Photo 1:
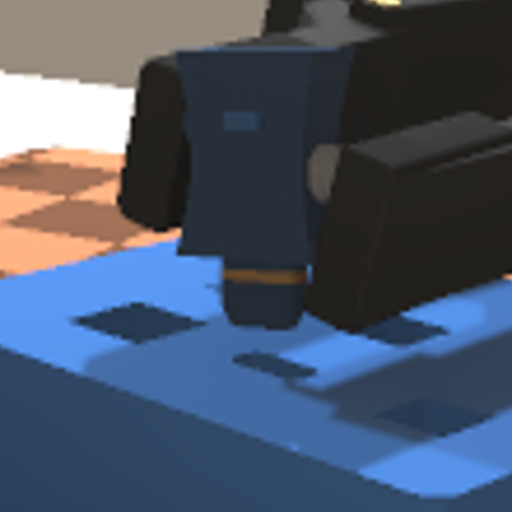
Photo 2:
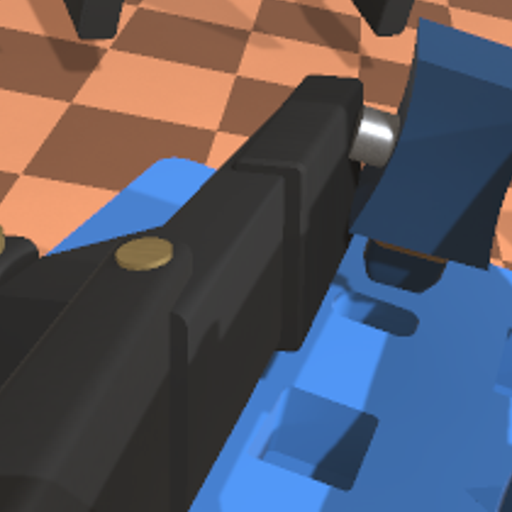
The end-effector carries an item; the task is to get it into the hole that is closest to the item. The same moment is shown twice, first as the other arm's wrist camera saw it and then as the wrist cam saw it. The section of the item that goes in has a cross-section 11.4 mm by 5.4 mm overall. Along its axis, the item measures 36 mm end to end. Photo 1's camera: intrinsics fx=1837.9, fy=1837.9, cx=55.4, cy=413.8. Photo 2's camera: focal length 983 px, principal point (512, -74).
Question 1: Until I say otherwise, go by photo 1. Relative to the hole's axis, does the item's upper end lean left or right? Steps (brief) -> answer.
Bottom at (263, 325)
30 mm back along its center line: (264, 96)
If it were straight, that would be at (275, 99)
The difference has a component of 11.0 px left
At about 7.87 px/mm, that's 11.0 / 7.87 = 1.4 mm
Its upper end leans asin(1.4 / 30) = 3° that way, so its bottom points right
Final answer: left
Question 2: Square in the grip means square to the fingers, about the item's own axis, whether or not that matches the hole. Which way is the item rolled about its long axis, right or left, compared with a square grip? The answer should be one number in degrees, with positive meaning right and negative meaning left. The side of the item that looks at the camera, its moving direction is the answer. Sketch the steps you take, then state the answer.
Across its bottom, its midline runs from (234, 323) to (293, 328)
Square in the fingers, that would run from (237, 322) to (290, 329)
So it's rolled about 10° right
Final answer: 10
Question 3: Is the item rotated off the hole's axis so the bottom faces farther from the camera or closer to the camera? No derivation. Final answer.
closer
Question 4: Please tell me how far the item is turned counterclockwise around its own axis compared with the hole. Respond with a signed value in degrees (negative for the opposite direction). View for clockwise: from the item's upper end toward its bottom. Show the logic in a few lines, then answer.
Across its bottom, its midline runs from (234, 323) to (293, 328)
Matched to the hole, that would run from (239, 322) to (289, 329)
So it's rolled about 15° counterclockwise
Final answer: 15
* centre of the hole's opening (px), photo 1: (274, 365)
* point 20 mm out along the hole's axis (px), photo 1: (282, 219)
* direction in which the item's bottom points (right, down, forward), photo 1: [0.02, 0.97, 0.23]
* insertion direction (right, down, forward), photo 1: [-0.01, 0.94, 0.34]
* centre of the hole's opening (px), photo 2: (375, 313)
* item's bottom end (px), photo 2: (396, 277)
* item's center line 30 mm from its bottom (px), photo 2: (472, 99)
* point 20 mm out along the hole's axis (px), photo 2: (411, 188)
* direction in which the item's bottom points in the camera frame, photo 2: [-0.37, 0.89, 0.27]
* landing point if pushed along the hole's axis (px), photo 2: (386, 311)
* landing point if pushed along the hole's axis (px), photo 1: (261, 365)
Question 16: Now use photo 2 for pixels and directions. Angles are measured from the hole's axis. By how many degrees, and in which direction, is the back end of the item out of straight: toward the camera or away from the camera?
4°, toward the camera
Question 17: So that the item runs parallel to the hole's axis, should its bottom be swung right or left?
right
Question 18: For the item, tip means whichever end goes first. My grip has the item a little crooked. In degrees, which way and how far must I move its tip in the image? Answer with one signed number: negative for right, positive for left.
-6°
